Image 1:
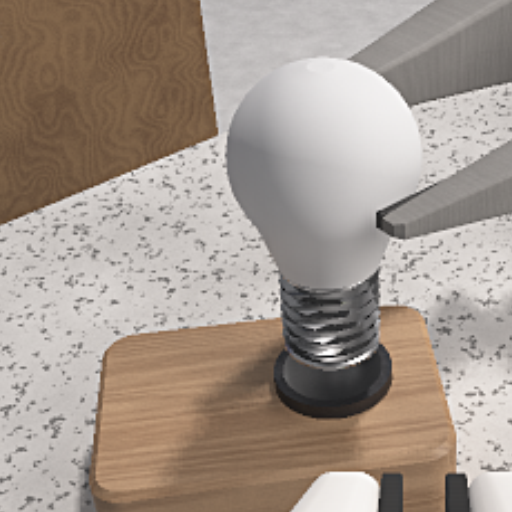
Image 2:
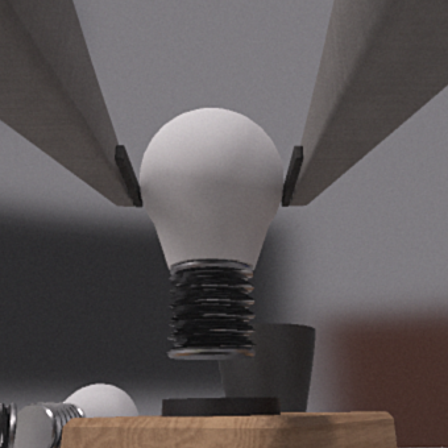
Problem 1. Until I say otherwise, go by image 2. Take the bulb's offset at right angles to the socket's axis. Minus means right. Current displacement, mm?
2.7 mm
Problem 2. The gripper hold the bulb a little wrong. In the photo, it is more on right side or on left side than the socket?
Left side
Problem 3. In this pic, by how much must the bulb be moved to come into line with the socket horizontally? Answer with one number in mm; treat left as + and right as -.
-2.7 mm
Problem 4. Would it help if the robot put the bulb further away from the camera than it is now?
No
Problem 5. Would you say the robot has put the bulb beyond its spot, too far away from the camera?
Yes
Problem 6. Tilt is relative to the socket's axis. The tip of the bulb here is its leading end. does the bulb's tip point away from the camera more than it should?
yes
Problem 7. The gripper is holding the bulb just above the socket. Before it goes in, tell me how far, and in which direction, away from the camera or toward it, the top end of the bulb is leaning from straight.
2 degrees, toward the camera
